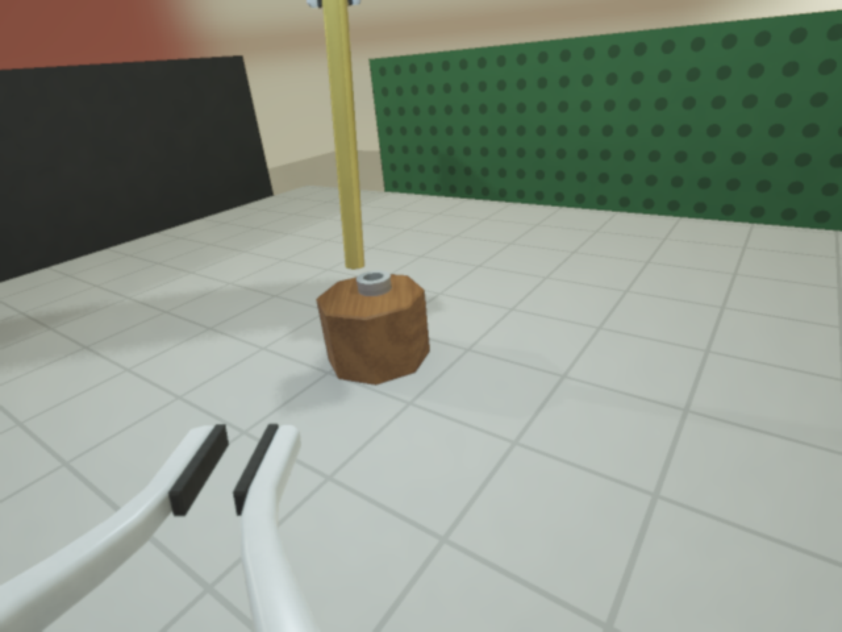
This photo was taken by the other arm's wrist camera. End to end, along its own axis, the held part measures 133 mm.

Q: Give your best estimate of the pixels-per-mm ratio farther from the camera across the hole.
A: 0.7
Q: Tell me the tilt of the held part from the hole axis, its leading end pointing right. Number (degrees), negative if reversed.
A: -4
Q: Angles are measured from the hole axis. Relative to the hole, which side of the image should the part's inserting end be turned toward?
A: Right
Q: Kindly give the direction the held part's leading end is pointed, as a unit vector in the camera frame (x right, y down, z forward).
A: [0.01, 0.89, 0.45]
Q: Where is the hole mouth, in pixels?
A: (373, 276)
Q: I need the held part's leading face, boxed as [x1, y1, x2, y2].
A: [345, 262, 365, 269]
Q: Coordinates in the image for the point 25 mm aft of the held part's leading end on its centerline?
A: (351, 221)
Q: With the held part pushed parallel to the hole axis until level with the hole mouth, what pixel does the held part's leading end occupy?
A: (357, 278)
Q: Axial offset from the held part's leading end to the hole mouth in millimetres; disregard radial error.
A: 8 mm
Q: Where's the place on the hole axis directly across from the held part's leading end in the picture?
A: (371, 263)
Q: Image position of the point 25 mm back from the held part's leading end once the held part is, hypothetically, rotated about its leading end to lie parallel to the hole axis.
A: (348, 221)
